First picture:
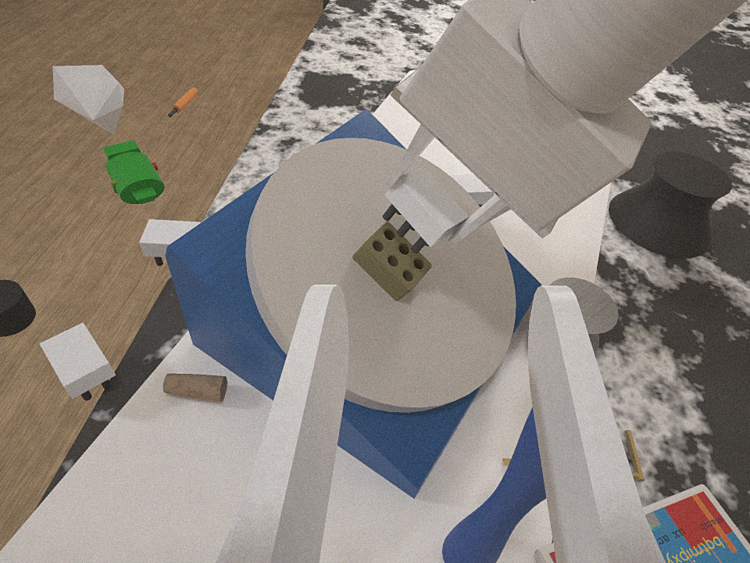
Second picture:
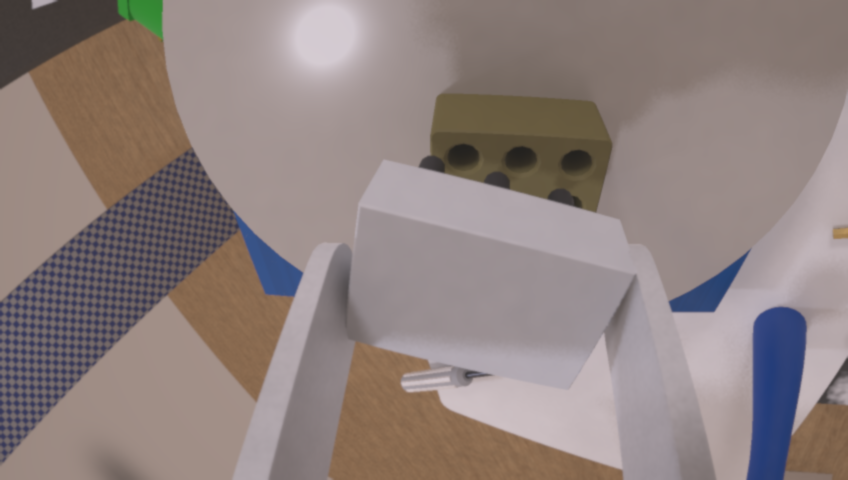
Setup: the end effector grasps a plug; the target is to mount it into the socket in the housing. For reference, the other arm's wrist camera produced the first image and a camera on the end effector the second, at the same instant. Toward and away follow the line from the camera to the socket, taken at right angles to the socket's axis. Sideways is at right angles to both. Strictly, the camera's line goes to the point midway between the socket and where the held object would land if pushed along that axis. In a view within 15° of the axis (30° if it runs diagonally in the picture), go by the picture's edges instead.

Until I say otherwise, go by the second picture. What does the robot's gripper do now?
Swing the plug's rear end 3° right and 10° farther from the camera, pivoting on its leading end. Roll it 11° counterclockwise, as seen from its rear end. Shift the plug 6.3 mm right and 5.1 mm farther from the camera. Then guide it straight in.

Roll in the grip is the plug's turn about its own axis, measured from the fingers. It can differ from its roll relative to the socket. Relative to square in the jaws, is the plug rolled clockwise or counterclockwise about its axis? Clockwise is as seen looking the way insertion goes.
Clockwise
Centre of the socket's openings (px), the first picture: [399, 254]
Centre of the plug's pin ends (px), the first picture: [406, 230]
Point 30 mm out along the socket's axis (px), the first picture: [426, 229]
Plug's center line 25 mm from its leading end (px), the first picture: [431, 201]
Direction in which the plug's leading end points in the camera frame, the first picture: [-0.47, 0.54, 0.69]
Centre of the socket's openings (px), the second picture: [518, 185]
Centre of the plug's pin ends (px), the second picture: [488, 211]
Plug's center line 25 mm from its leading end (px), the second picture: [479, 297]
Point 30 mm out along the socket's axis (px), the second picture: [527, 292]
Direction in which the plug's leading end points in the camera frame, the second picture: [0.16, -0.55, 0.82]
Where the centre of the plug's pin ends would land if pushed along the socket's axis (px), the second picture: [487, 167]
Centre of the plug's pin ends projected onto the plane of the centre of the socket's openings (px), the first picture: [394, 242]

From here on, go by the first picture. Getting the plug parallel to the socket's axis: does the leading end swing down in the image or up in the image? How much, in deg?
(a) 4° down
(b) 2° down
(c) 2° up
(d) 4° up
d

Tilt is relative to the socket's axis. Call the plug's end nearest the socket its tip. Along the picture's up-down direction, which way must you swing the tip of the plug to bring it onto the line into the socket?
Upward
